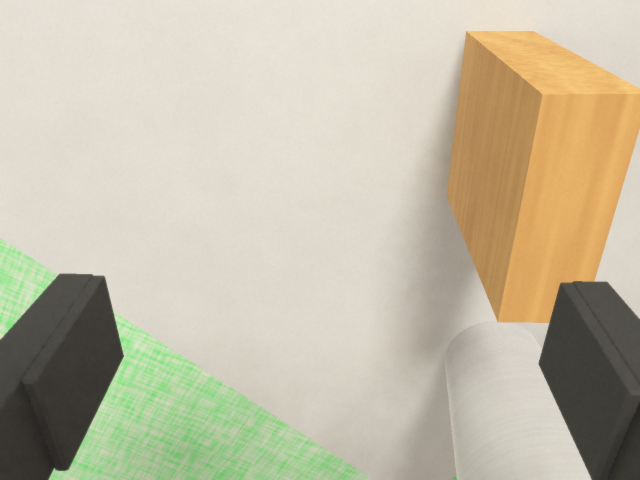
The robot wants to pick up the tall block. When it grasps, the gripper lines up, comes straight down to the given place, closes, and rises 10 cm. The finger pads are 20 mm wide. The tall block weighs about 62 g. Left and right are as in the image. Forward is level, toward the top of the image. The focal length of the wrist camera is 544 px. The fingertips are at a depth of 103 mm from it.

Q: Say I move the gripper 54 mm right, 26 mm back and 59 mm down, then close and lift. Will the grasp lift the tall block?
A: Yes

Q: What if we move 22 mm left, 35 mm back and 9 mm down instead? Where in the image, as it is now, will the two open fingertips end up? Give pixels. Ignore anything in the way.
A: (66, 410) and (410, 417)

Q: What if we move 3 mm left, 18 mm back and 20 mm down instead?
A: (147, 323) and (491, 328)

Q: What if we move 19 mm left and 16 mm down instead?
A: (57, 268) and (434, 274)

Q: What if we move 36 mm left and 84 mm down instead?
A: (96, 154) and (348, 156)

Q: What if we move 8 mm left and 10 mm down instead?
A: (92, 287) and (490, 293)

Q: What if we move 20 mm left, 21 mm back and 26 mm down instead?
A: (90, 317) and (414, 323)

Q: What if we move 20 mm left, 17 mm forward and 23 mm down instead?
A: (46, 183) and (433, 188)
